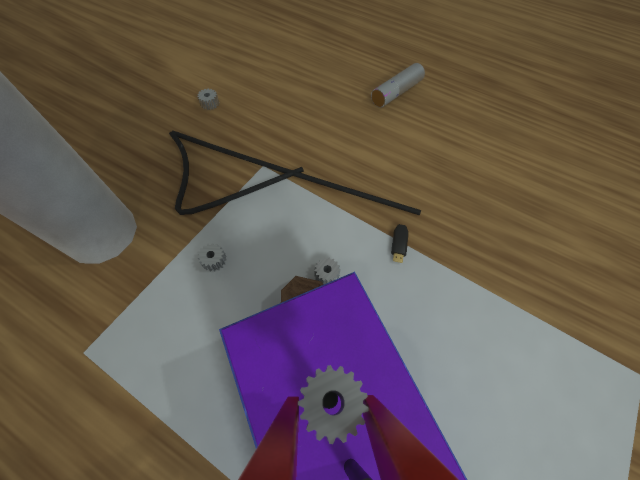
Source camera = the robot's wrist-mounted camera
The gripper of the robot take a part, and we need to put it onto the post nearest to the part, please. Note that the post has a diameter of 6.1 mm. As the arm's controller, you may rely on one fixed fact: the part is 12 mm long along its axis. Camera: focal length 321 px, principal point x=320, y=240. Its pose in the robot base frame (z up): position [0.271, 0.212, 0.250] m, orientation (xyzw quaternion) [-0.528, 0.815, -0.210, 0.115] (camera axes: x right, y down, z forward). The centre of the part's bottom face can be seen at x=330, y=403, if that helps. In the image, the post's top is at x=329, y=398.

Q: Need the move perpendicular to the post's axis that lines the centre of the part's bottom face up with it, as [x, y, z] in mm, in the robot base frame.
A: [1.5, -0.2, 0.0]

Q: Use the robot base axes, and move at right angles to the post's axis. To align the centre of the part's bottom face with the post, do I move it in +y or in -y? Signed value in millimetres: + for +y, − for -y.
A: 0

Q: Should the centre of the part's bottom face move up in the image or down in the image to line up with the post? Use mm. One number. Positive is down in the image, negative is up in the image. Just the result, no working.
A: -1

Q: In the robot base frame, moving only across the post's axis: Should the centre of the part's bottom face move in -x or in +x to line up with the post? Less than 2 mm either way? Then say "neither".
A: neither

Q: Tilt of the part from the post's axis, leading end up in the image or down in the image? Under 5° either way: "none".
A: none

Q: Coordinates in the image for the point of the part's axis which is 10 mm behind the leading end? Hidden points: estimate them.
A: x=333, y=402

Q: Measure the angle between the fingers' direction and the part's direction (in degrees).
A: 26°

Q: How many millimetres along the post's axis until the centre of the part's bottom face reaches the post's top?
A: Can't tell exactly from nearly end-on: probably 0 to 7 mm. A side view would settle it.

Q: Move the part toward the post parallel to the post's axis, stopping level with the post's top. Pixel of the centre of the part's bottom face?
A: x=330, y=403

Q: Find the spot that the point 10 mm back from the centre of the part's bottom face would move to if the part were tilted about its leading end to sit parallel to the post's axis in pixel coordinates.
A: x=333, y=402
